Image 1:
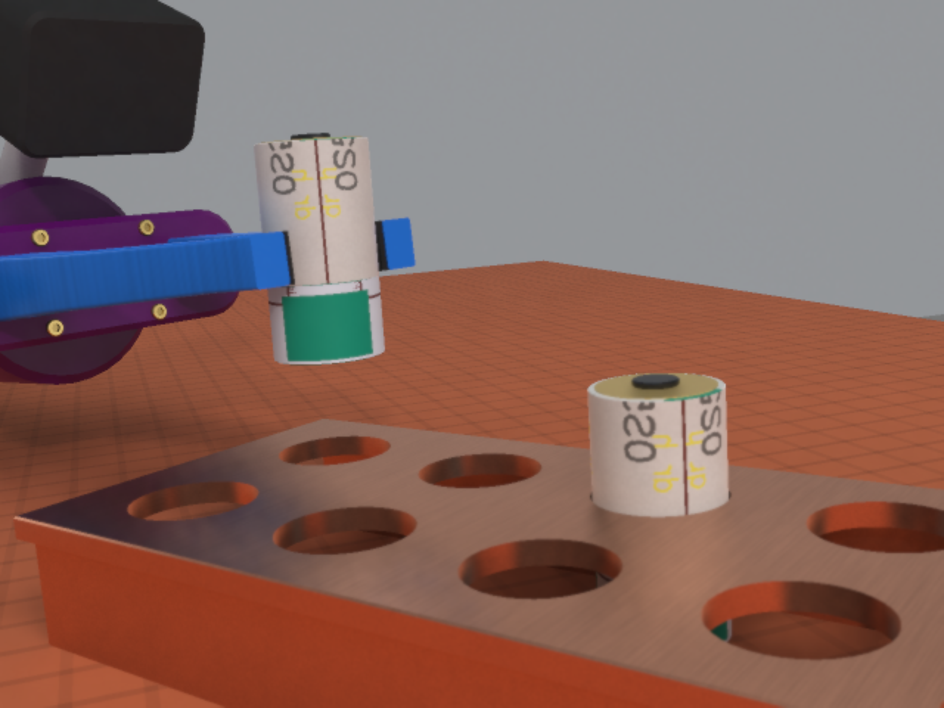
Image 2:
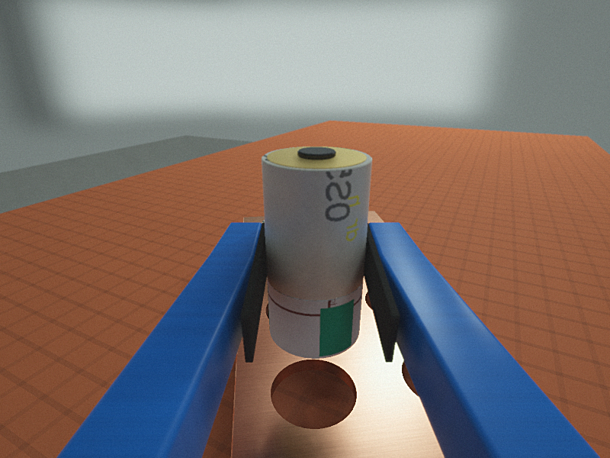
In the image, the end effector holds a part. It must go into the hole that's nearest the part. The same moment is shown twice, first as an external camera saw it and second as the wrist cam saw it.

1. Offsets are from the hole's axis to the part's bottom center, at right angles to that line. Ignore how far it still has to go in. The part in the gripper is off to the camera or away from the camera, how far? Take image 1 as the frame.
To the camera, 1.1 mm.
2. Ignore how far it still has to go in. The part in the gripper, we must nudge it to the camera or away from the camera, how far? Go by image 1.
Away from the camera, 1.1 mm.
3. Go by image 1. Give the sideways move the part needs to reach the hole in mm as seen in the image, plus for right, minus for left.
-0.8 mm
